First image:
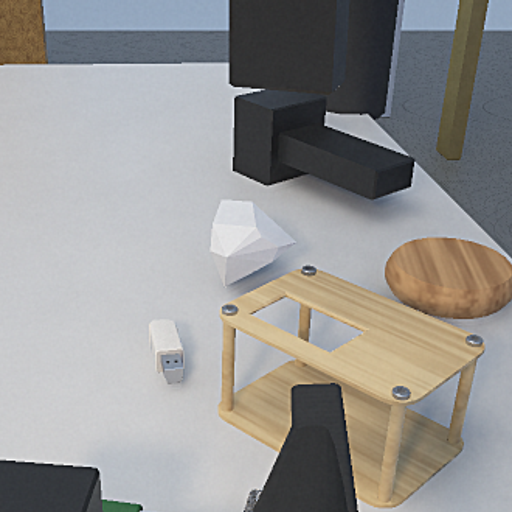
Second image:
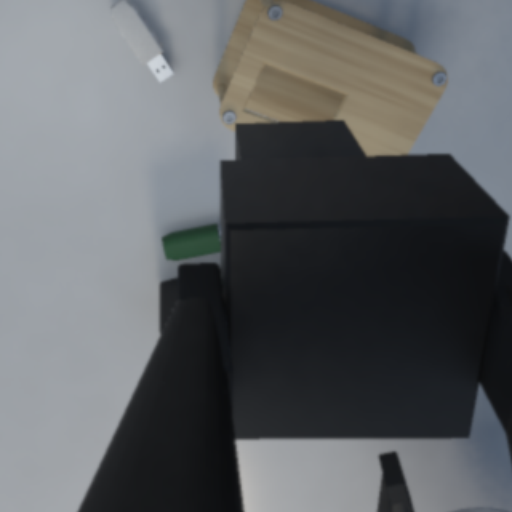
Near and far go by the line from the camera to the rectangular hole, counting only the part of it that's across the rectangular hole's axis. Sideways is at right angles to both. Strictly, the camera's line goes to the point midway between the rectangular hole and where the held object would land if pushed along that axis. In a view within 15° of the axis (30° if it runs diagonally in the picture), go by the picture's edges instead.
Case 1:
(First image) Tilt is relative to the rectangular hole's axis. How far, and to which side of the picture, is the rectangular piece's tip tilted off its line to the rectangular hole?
2° to the right
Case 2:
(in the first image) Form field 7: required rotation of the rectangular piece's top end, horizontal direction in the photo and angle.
Right, 2°
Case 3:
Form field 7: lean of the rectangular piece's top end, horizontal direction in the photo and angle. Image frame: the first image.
Left, 2°
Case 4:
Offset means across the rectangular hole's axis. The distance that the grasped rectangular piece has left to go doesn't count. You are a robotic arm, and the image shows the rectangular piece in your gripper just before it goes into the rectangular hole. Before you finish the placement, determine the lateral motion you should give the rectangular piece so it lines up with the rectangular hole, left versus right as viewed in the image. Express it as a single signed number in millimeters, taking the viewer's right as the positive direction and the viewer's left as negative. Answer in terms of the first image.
+12.9 mm
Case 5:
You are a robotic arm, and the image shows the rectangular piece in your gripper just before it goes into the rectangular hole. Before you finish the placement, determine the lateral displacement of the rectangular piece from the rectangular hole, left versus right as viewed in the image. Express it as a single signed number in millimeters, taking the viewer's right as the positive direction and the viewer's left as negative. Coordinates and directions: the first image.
-12.9 mm
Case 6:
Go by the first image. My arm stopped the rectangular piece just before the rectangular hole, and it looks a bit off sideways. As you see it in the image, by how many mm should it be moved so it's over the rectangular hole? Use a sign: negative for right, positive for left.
-12.9 mm
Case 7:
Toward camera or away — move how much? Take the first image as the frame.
14.8 mm toward the camera.
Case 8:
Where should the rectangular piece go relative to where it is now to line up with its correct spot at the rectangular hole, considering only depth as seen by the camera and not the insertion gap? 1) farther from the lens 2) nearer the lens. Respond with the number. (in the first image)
2
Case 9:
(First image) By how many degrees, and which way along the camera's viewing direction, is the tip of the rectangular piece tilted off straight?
3° toward the camera
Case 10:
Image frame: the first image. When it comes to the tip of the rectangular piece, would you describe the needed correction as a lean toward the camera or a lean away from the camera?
Away
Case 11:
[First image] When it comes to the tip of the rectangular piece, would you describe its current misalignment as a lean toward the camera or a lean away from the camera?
Toward
